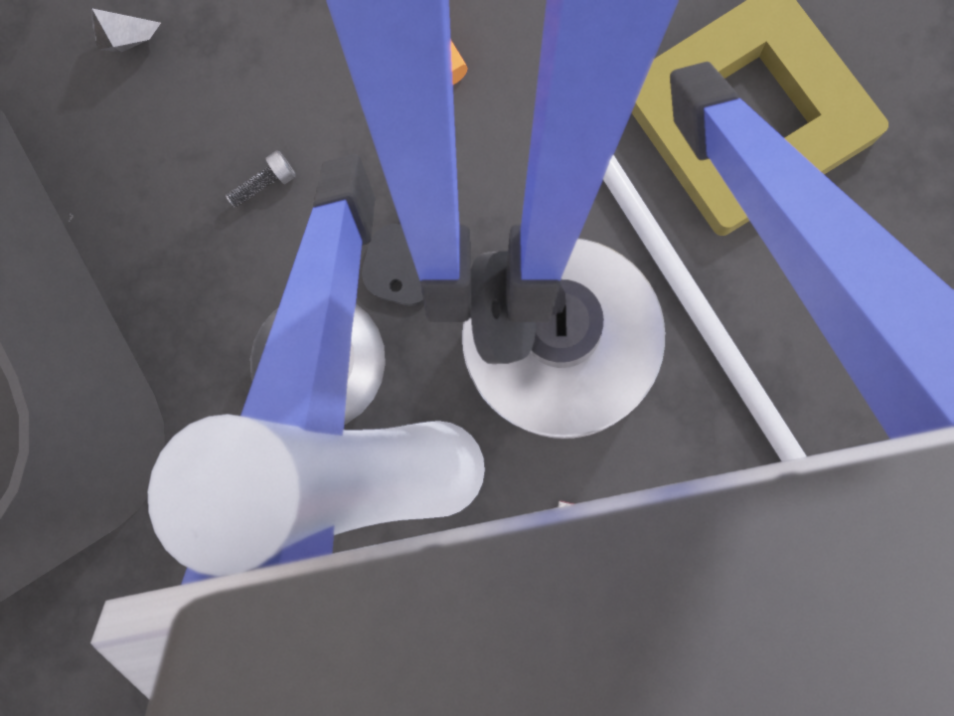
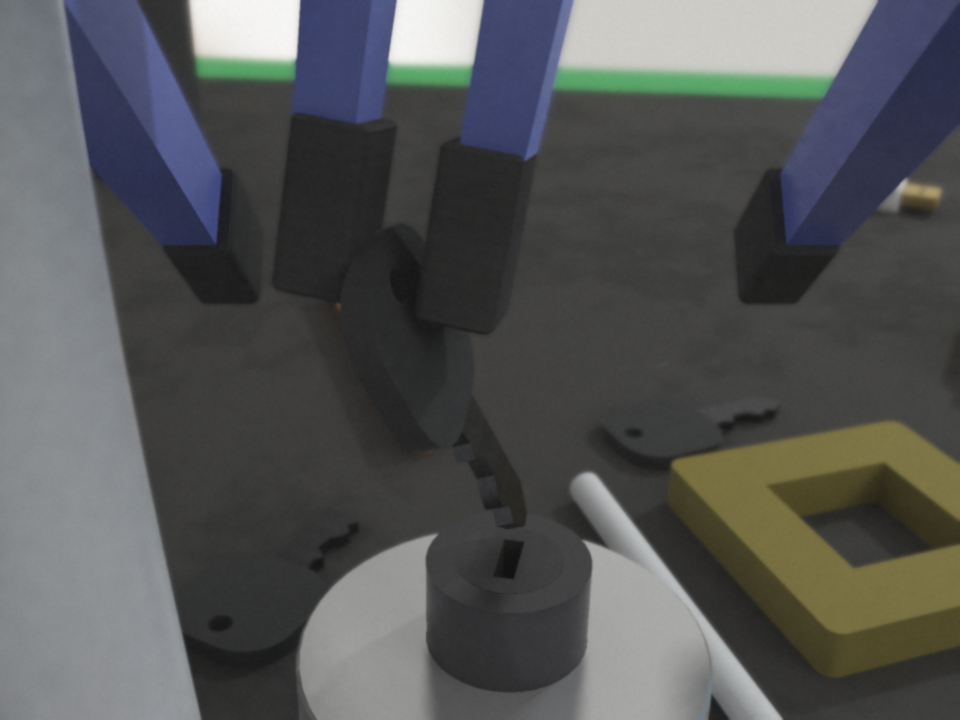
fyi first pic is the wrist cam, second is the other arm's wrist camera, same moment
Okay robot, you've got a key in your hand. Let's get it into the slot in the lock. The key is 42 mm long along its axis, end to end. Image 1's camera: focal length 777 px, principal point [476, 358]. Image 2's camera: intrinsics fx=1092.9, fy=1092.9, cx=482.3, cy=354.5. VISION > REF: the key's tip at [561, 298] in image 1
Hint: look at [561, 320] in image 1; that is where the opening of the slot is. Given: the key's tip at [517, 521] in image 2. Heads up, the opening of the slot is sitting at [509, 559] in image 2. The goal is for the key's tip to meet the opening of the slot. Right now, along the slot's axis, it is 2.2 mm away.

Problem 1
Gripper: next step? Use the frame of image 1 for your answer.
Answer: Tilt the key's upper end 22 degrees to the right and 13 degrees toward the top of the picture, pivoting on its tip. Shift the key 5.1 mm toward the bottom of the picture. Then slide it straight in.
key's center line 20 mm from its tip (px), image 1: [526, 303]
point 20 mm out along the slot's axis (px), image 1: [559, 305]
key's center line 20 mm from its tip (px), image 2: [452, 407]
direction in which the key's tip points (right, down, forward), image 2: [0.40, 0.75, 0.53]
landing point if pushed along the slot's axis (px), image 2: [517, 535]
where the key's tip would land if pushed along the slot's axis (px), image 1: [561, 299]
